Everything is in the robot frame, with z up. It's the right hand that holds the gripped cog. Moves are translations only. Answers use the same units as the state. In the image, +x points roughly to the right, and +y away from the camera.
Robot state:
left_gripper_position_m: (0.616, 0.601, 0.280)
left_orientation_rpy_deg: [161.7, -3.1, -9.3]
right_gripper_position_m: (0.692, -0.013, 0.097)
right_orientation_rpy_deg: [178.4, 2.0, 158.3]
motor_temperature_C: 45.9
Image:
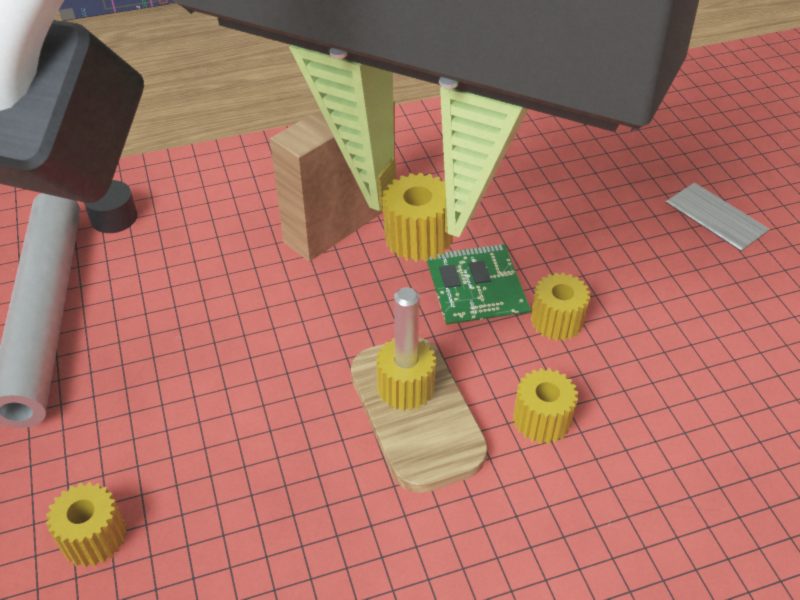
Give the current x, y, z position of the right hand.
(0.692, -0.013, 0.097)

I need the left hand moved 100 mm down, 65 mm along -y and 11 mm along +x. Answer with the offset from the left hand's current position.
(0.011, -0.065, -0.100)

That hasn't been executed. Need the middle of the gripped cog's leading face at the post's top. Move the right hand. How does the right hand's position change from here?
(-0.004, -0.004, -0.024)
